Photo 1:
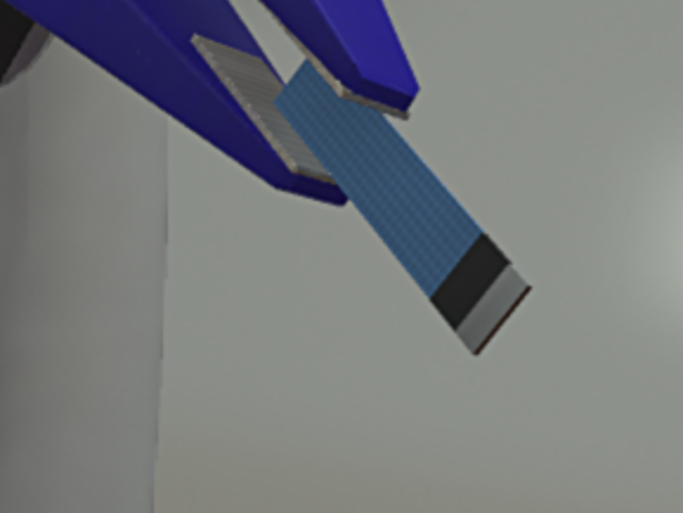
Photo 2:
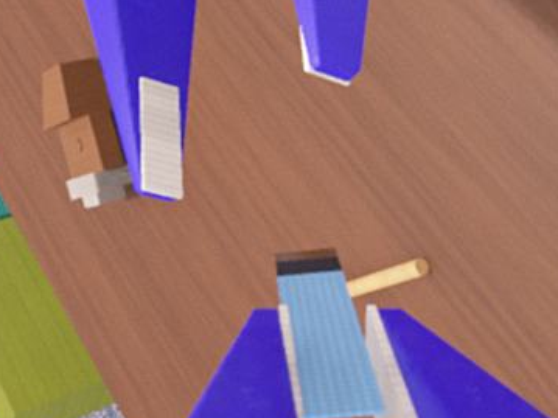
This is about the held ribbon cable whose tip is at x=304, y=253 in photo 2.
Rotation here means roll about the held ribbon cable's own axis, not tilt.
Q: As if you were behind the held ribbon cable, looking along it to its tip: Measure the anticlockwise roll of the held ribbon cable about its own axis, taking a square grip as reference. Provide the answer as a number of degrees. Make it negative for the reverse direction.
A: 6

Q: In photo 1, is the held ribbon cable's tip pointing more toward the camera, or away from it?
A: toward
